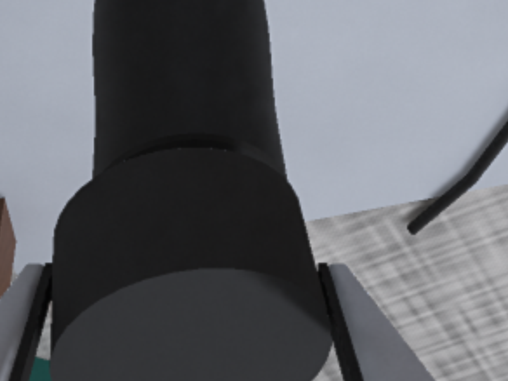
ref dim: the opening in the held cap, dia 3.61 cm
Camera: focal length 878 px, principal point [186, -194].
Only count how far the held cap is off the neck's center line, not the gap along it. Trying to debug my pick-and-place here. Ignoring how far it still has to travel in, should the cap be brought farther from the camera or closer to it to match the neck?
Farther
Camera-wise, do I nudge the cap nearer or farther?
farther
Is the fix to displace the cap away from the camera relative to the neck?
Yes
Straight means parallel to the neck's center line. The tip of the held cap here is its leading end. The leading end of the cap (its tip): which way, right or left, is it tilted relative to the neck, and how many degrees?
Left, 3.6°
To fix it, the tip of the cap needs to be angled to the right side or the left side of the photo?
It needs to be angled to the right side.
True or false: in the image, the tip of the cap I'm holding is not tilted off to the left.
False
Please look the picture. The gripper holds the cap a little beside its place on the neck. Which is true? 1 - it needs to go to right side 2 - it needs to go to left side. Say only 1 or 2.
1
